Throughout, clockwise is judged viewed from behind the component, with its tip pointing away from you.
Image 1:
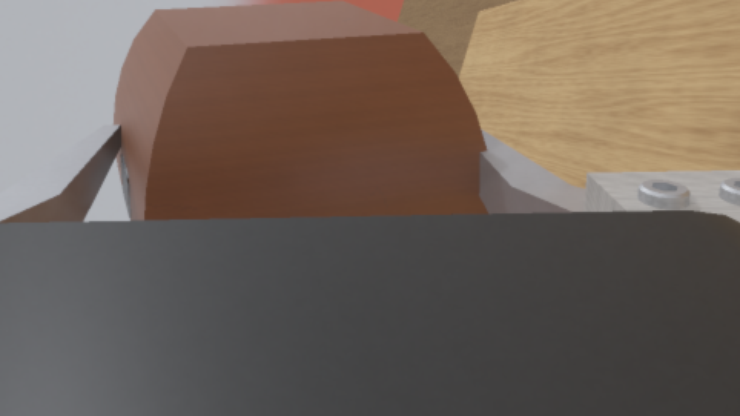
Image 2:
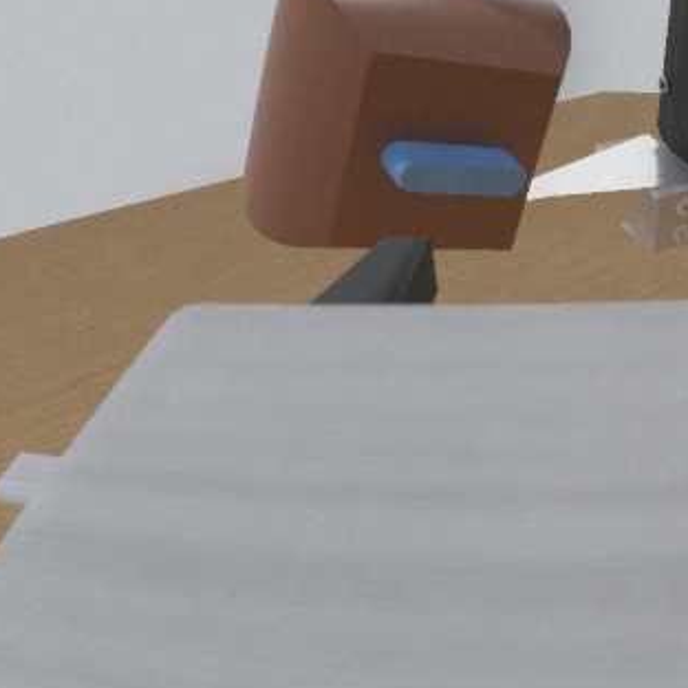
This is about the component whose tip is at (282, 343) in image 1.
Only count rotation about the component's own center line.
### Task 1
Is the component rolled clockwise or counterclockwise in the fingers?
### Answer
Counterclockwise
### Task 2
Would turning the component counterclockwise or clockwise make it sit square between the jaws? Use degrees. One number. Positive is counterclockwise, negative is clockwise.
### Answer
-15
